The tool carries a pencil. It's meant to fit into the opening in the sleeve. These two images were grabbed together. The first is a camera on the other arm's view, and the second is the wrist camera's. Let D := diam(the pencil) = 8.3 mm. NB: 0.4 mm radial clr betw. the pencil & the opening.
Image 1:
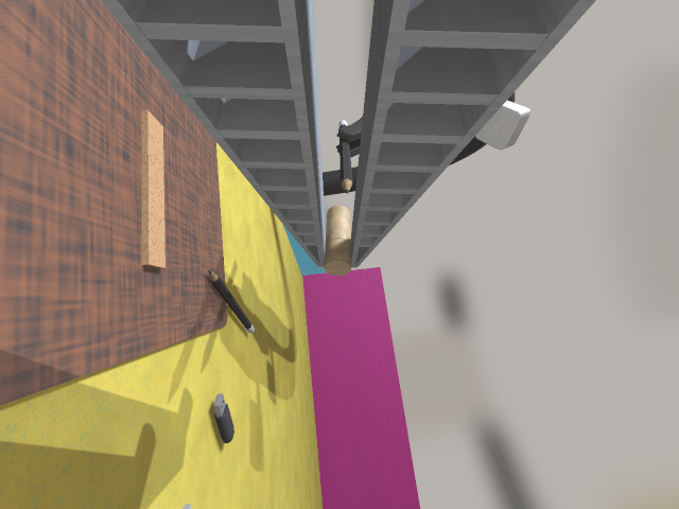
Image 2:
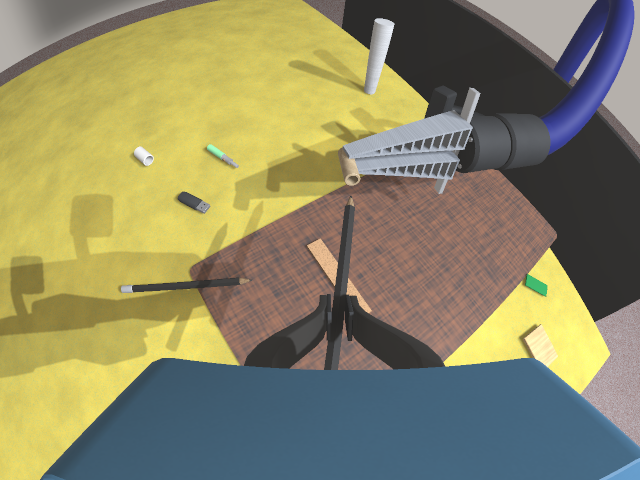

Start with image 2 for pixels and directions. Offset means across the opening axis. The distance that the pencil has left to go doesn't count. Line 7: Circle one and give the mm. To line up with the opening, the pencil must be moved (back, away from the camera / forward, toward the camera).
Back, away from the camera, 7 mm
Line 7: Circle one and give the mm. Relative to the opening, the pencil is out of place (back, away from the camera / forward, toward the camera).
Forward, toward the camera, 7 mm
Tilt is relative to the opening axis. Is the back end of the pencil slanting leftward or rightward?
It slants leftward.
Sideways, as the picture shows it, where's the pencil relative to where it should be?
Too far left
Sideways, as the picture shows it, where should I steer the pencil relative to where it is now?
Further right
